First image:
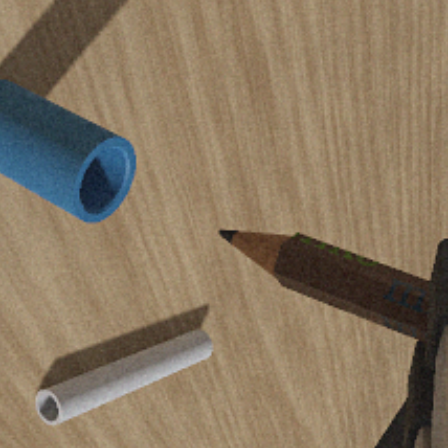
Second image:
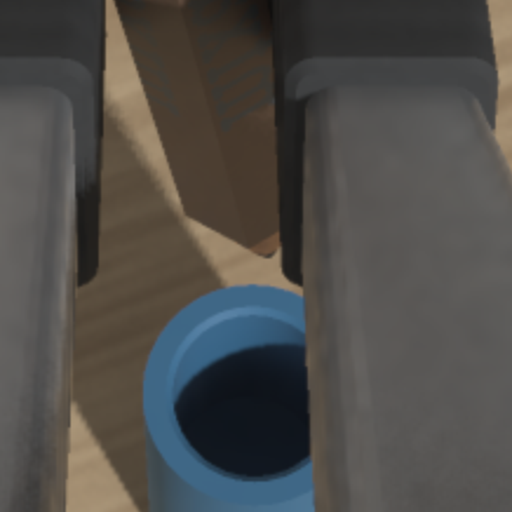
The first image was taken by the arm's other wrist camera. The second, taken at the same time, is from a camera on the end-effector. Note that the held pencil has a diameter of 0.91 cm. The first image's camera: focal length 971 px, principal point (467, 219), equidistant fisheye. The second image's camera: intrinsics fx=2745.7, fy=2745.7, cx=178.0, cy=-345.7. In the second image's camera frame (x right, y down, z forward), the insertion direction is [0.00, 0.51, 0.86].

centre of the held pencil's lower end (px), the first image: (219, 232)
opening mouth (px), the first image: (105, 180)
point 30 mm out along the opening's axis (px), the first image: (236, 249)
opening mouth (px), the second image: (253, 392)
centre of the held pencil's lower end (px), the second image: (267, 252)
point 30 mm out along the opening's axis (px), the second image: (262, 262)
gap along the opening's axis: 25 mm
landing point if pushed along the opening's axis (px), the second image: (260, 359)
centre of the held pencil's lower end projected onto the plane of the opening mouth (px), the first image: (114, 177)
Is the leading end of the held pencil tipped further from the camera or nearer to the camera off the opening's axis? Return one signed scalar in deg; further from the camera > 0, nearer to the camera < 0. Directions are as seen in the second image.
1
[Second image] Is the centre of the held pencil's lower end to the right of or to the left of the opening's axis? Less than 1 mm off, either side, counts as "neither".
neither
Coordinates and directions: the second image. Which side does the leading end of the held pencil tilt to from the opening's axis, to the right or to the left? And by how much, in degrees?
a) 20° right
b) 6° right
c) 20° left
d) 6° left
b
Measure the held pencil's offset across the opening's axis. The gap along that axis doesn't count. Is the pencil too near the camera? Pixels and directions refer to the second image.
No
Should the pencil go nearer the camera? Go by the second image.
Yes
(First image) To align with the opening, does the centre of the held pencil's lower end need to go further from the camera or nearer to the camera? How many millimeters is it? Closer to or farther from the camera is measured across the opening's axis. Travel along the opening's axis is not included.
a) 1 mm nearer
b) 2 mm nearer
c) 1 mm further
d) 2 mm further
b
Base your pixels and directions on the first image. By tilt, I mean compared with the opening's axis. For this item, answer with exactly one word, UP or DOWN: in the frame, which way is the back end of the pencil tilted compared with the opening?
UP
